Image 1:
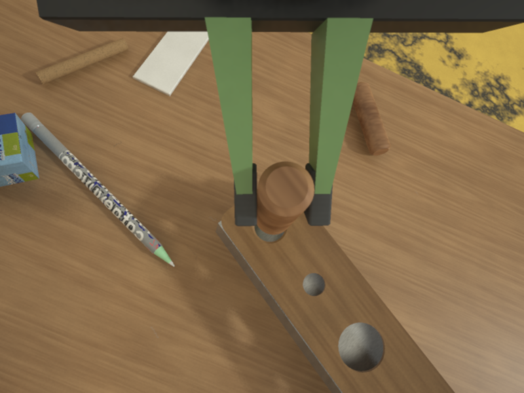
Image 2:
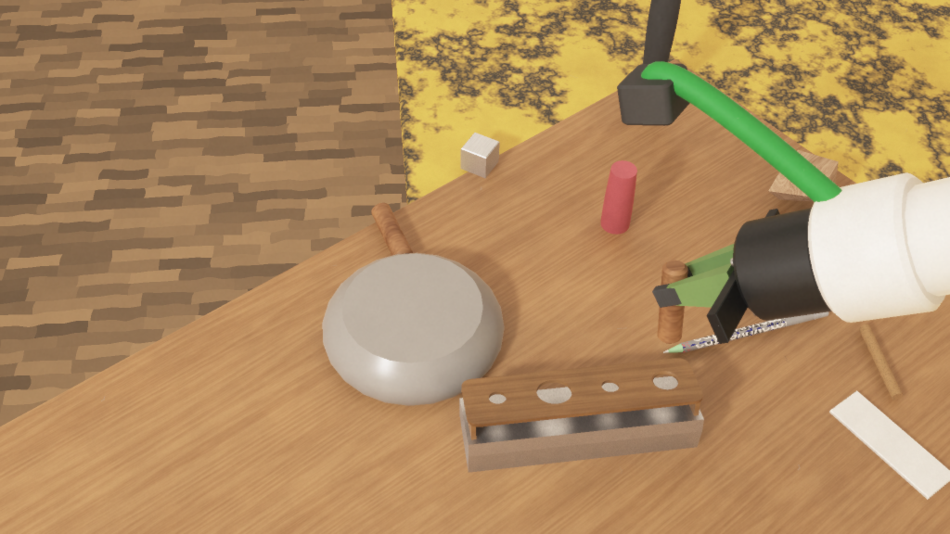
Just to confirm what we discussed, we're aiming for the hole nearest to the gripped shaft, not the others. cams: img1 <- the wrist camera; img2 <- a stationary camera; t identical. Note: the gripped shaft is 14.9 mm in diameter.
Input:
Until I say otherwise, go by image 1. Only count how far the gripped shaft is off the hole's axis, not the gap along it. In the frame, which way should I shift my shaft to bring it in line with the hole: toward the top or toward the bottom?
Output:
top

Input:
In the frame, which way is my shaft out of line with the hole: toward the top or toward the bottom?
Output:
bottom
